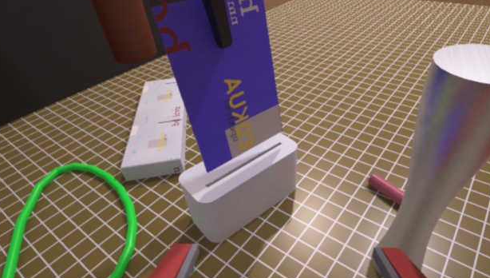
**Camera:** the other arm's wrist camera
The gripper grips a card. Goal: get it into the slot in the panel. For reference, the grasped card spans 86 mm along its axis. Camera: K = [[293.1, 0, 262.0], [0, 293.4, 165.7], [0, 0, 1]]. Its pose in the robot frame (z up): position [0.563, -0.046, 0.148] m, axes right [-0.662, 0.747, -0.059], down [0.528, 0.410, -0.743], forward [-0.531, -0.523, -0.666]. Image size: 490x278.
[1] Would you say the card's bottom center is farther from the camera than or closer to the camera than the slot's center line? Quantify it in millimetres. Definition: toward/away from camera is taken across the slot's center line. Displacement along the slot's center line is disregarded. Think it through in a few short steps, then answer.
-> Bottom at [247, 150], slot at [246, 162]
Gap along the axis ≈ 8.6 mm
Pushed straight in, it lands at [248, 161]
Its miss has a component of 0.7 px farther from the camera
Scale that way ≈ 1.11 px/mm
Offset = 0.7 / 1.11 = 0.6 mm
Answer: farther, 0.6 mm

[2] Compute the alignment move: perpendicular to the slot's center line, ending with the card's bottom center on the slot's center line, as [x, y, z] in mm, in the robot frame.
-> [1.5, -0.5, 0.0]

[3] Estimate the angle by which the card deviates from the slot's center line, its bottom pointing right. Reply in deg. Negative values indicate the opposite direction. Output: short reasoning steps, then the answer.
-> Bottom at [247, 150]
50 mm back along its center line: [226, 61]
If it were straight, that would be at [237, 64]
The difference has a component of 9.9 px left
At about 2.16 px/mm, that's 9.9 / 2.16 = 4.6 mm
Its tail end leans asin(4.6 / 50) = 5° that way, so its bottom points right
Answer: +5

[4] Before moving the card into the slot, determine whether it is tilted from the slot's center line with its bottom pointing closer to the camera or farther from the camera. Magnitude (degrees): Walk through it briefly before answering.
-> Bottom at [247, 150]
50 mm back along its center line: [226, 61]
If it were straight, that would be at [237, 64]
The difference has a component of 6.2 px farther from the camera
At about 0.86 px/mm, that's 6.2 / 0.86 = 7.2 mm
Its tail end leans asin(7.2 / 50) = 8° that way, so its bottom points closer to the camera
Answer: closer, 8°

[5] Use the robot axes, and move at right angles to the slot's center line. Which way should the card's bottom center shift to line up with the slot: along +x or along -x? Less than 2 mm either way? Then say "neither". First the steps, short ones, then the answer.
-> Move right ≈ -1.5 mm, along [-0.75, 0.66, 0.00]
Move farther from the camera ≈ -0.6 mm, along [-0.66, -0.75, 0.00]
x: -1.5 × -0.75 + -0.6 × -0.66 = 1.5 mm
Answer: neither
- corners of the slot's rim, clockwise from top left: [206, 184], [279, 142], [281, 143], [208, 186]
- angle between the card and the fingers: 7°
